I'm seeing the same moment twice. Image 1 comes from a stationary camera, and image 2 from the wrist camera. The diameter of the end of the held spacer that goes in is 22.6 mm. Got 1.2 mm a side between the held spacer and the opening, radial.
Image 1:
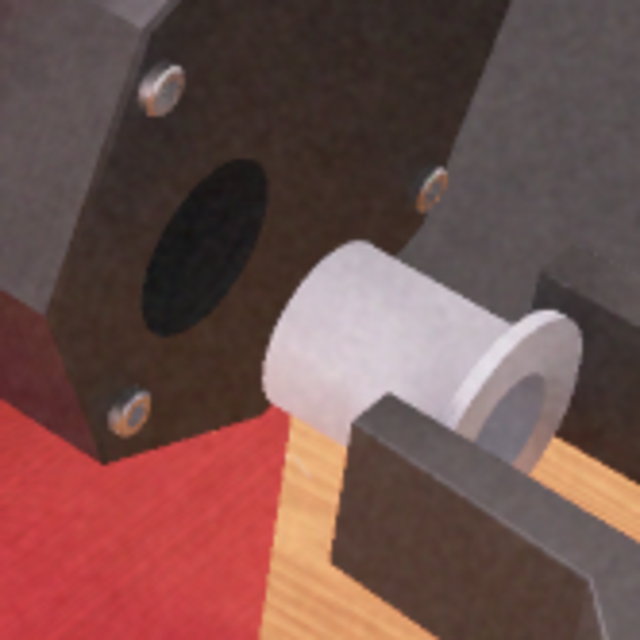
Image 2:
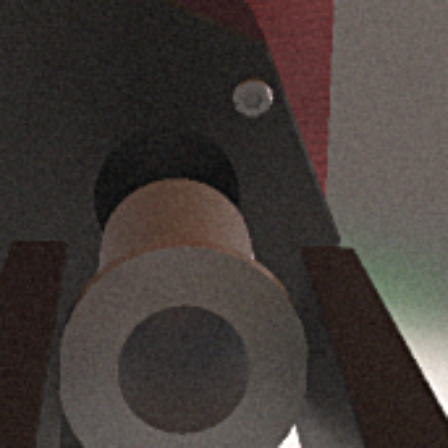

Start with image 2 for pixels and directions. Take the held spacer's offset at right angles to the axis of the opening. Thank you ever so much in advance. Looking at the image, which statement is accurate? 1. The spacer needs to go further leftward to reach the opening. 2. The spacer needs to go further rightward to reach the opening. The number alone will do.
1

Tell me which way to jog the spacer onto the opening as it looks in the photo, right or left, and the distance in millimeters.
Left, 1 millimeter

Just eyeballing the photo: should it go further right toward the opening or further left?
It should go further left.
